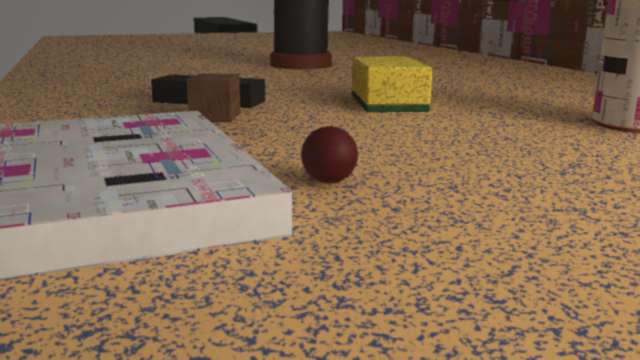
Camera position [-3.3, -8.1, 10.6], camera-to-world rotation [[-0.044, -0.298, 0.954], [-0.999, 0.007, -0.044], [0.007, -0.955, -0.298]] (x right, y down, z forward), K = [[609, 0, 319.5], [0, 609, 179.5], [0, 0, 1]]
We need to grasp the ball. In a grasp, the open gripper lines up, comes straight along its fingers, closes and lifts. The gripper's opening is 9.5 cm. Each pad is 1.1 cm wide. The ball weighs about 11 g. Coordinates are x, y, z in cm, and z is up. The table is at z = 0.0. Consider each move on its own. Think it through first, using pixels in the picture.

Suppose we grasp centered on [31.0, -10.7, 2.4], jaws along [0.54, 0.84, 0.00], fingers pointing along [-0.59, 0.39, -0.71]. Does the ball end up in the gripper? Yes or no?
Open fingertips: [270, 127] and [414, 148]
Their height above the table: 2.4 cm
Way in: clear.
The fingers overlap it by 0.4 cm from their tips.
They meet a corner or a slope.
That's too steep for friction to hold.
Answer: No

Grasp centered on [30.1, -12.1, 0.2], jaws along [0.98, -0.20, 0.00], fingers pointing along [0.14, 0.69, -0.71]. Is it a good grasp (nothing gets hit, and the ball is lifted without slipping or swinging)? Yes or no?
Open fingertips: [353, 205] and [368, 156]
Their height above the table: 0.2 cm
Way in: a finger hits the table at [373, 159].
Answer: No

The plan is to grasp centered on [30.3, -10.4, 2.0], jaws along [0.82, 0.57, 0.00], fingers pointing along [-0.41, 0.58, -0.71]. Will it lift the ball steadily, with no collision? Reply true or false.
Open fingertips: [285, 132] and [391, 166]
Their height above the table: 2.0 cm
Way in: clear.
The fingers overlap it by 1.2 cm from their tips.
Width at the pads: 3.0 cm
Once gripped, the pads press on it about 15° from head-on.
Weight: about 11 g
Center of mass: [329, 154]
The pads can hold that.
Answer: true

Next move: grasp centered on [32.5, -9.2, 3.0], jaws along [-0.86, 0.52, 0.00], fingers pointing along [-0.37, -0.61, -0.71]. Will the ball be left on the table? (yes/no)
Open fingertips: [266, 138] and [345, 109]
Their height above the table: 3.0 cm
Way in: clear.
Between the pads: nothing. They close 0.8 cm short of it.
Answer: yes

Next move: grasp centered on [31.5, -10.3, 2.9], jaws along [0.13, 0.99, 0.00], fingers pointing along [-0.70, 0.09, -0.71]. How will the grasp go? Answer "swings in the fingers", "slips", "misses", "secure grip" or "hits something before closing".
Open fingertips: [249, 124] and [412, 128]
Their height above the table: 2.9 cm
Way in: clear.
Between the pads: nothing. They close 0.3 cm short of it.
Answer: misses
